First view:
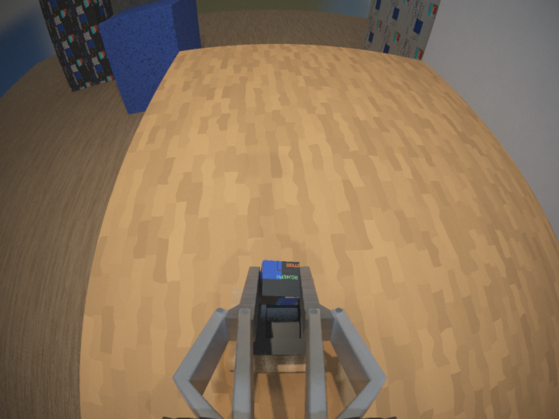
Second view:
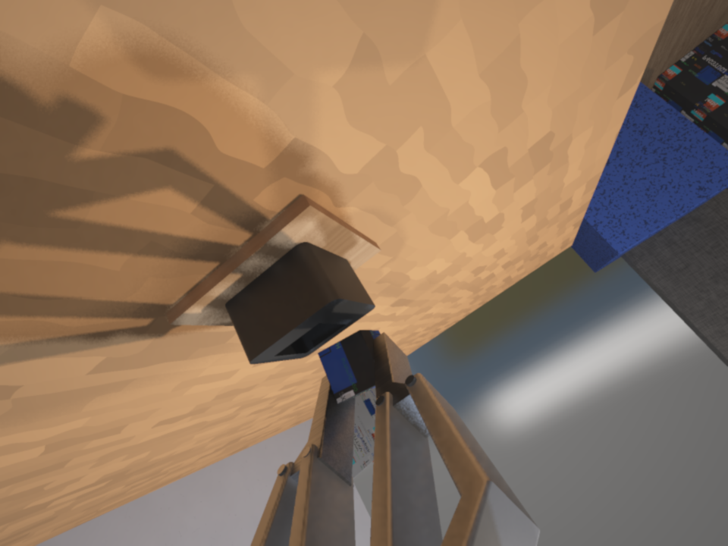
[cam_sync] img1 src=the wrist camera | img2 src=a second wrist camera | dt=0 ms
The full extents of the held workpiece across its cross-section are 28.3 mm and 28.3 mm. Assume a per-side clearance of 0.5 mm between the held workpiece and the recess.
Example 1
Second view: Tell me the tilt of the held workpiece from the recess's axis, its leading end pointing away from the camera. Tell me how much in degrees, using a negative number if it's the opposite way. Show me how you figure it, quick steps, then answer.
If it were straight, the held workpiece would be seen about 78° from end-on
It's seen about 80° from end-on
Its back end leans 80 - 78 = 2° further from the camera, so its leading end points nearer to the camera
Answer: -2
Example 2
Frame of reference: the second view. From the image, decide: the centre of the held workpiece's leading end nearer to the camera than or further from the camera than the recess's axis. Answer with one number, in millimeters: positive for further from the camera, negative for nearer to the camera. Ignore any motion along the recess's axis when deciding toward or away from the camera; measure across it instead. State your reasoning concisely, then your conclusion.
Leading end at (349, 340), recess at (312, 339)
Gap along the axis ≈ 5.5 mm
Pushed straight in, it lands at (344, 332)
Its miss has a component of 10.1 px further from the camera
Scale that way ≈ 0.45 px/mm
Offset = 10.1 / 0.45 = 22.4 mm
Answer: 22.4
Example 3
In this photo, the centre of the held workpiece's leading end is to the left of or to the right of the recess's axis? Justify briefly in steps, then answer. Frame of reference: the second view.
Leading end at (349, 340), recess at (312, 339)
Gap along the axis ≈ 5.5 mm
Pushed straight in, it lands at (344, 332)
Its miss has a component of 31.9 px to the right
Scale that way ≈ 1.86 px/mm
Offset = 31.9 / 1.86 = 17.2 mm
Answer: Right
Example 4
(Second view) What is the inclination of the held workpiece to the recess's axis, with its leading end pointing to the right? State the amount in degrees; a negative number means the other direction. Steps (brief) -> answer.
Leading end at (349, 340)
20 mm back along its center line: (363, 373)
If it were straight, that would be at (366, 372)
The difference has a component of 3.5 px to the left
At about 1.82 px/mm, that's 3.5 / 1.82 = 1.9 mm
Its back end leans asin(1.9 / 20) = 5° that way, so its leading end points to the right
Answer: 5
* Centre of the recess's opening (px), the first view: (283, 321)
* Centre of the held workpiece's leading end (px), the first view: (276, 288)
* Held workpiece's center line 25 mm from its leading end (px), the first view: (280, 279)
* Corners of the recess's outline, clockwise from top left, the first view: (266, 304), (300, 304), (301, 338), (265, 338)
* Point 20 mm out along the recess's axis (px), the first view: (284, 317)
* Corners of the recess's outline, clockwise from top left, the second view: (273, 356), (319, 323), (346, 324), (306, 353)
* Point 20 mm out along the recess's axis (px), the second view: (330, 374)
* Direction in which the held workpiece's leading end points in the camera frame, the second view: [-0.41, -0.85, 0.32]
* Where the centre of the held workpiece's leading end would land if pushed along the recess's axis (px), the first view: (276, 290)
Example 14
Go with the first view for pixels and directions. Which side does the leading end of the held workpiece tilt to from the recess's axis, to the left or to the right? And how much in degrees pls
Left, 6°
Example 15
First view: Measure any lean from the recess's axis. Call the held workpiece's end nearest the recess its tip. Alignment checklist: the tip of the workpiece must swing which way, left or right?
right
